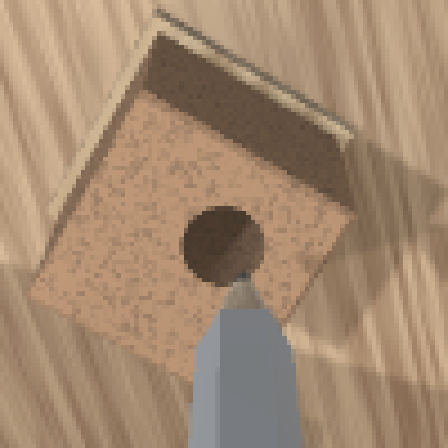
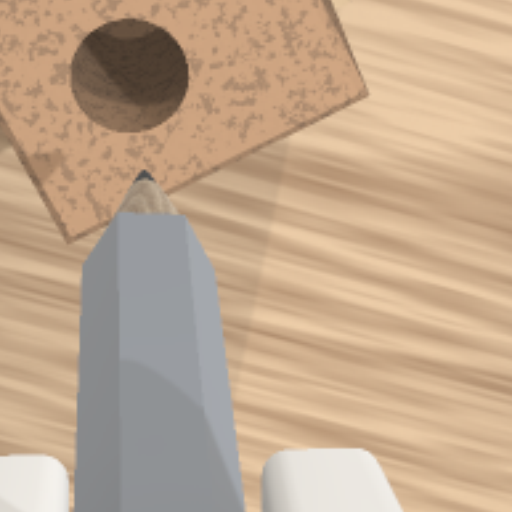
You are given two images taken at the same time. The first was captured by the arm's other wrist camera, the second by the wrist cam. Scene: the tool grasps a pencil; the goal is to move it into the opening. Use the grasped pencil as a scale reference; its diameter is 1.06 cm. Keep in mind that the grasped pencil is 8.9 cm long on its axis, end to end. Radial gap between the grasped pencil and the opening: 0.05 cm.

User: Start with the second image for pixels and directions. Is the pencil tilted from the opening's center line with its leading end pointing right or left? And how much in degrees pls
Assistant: 0 deg
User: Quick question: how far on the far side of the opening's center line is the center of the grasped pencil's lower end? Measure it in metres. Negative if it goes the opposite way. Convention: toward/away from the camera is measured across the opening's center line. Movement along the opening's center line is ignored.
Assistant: 0.004
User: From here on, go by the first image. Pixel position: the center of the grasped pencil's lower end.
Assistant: x=243, y=275
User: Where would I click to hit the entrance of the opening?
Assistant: x=223, y=246
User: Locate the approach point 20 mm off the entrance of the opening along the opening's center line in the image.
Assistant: x=222, y=299
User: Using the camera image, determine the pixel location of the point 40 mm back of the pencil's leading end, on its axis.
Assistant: x=245, y=418
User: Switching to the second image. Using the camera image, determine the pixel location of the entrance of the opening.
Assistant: x=129, y=76
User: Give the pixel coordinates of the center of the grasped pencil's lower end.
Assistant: x=144, y=175
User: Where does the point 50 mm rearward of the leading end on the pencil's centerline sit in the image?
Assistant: x=155, y=411
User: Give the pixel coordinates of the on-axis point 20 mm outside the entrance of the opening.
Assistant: x=131, y=138
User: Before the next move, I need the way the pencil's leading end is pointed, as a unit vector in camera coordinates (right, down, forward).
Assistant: [-0.07, -0.26, 0.96]
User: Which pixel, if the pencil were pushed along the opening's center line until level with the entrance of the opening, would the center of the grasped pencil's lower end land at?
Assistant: x=141, y=112
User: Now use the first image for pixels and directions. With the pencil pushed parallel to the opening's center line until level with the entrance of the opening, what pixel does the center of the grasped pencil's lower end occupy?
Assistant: x=242, y=226
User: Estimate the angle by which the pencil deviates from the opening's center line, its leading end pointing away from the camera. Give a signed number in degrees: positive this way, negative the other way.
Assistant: 0
